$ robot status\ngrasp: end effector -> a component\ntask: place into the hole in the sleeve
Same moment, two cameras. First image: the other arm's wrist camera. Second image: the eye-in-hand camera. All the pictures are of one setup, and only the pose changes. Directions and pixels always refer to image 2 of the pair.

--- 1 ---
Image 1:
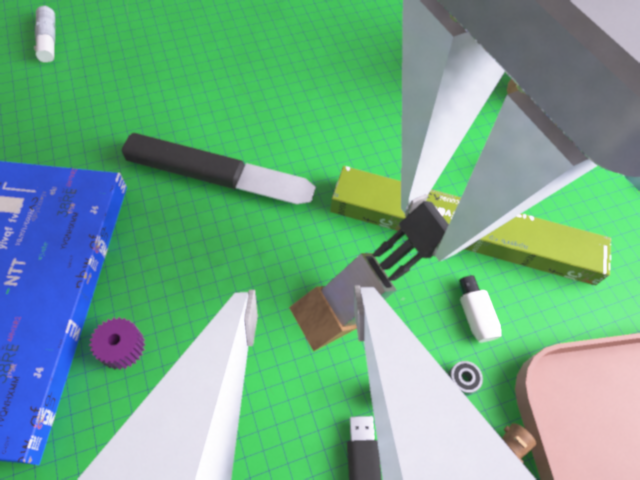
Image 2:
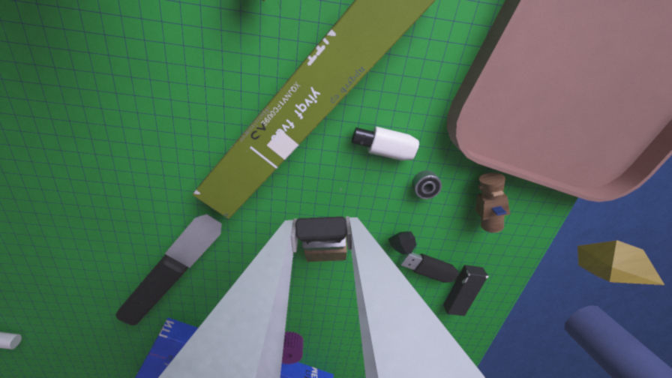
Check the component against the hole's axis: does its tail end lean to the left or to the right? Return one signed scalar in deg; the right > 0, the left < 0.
0

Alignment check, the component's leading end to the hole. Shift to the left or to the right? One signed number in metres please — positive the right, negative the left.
0.0000

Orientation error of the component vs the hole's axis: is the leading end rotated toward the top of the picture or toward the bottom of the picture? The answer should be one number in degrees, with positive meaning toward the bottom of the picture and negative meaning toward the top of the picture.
0

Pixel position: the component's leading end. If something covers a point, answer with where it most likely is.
[323, 236]

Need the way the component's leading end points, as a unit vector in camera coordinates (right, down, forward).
[0.01, 0.24, 0.97]

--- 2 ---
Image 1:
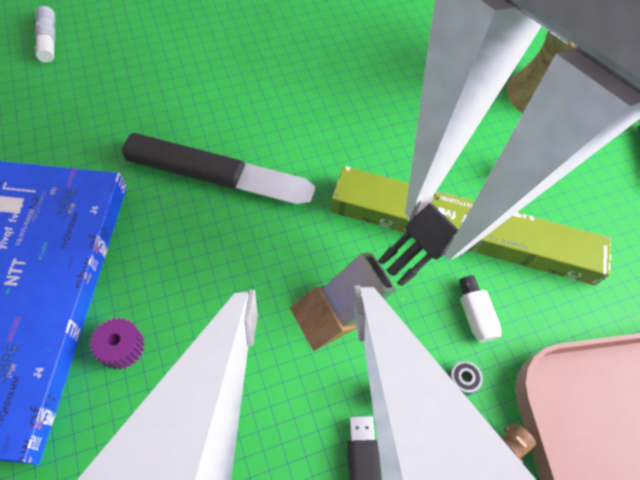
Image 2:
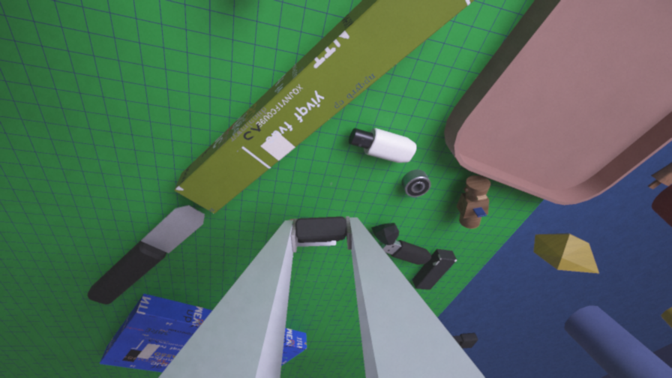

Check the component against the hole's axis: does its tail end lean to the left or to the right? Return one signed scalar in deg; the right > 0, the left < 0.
-8

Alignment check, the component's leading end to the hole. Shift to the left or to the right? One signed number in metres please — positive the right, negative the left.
-0.0050

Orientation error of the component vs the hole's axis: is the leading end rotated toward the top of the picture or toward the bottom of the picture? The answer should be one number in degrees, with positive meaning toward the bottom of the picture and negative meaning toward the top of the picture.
12

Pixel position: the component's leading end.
[323, 236]

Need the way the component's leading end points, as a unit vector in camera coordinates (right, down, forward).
[0.01, 0.24, 0.97]

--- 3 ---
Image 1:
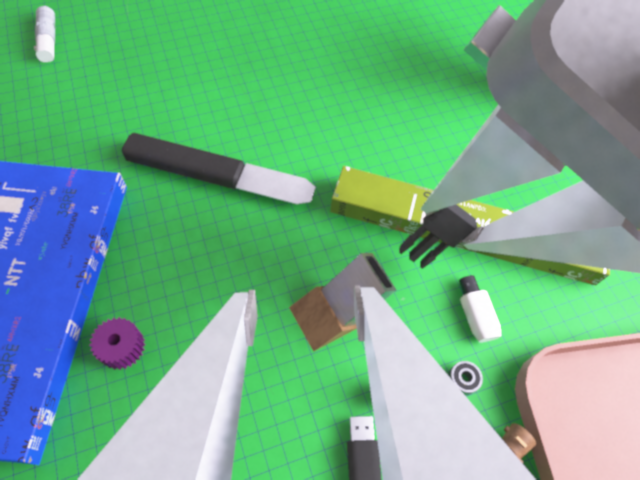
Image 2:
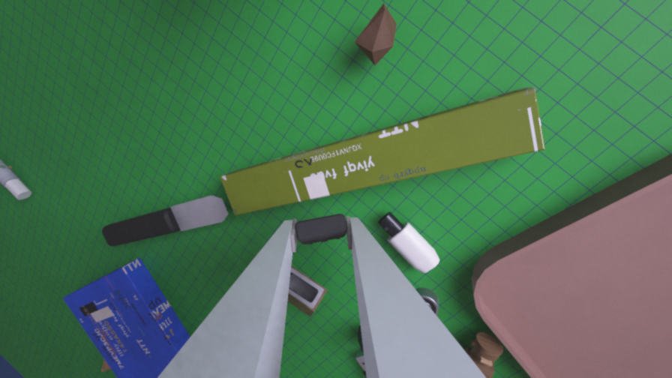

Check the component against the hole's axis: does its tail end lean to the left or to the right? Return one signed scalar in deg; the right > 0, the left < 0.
-3

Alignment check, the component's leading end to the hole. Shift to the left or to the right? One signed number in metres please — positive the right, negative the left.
-0.0137

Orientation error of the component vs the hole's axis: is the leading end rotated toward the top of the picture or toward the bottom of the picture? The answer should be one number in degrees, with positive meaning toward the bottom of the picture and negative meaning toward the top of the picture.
-5

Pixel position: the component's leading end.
[323, 236]

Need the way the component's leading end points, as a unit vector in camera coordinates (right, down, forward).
[0.01, 0.24, 0.97]
